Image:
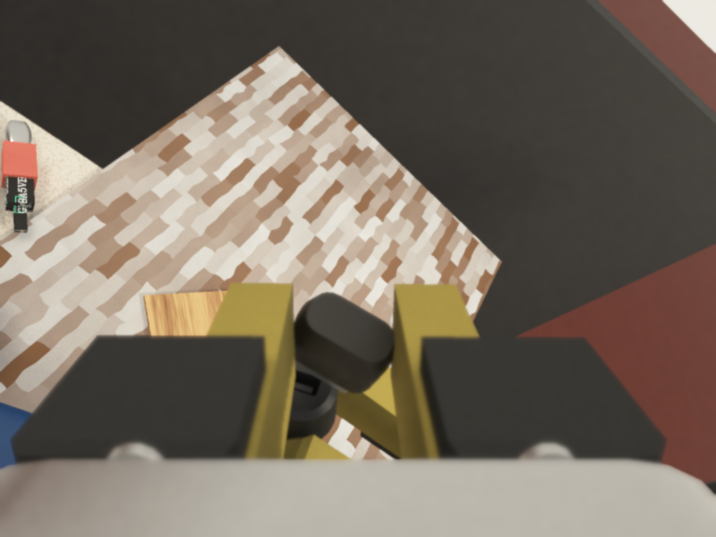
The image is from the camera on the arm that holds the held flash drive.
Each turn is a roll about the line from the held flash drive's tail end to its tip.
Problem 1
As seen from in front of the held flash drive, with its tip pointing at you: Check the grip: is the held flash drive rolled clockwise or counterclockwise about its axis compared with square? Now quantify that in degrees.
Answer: counterclockwise, 29°
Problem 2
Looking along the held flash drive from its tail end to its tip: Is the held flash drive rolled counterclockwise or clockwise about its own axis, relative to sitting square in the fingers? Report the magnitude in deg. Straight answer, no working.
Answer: clockwise, 29°
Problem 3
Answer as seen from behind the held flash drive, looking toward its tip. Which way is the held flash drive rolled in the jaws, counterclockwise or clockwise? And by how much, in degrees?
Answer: clockwise, 29°
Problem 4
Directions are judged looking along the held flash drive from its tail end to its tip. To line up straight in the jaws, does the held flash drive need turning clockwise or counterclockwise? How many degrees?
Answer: counterclockwise, 29°
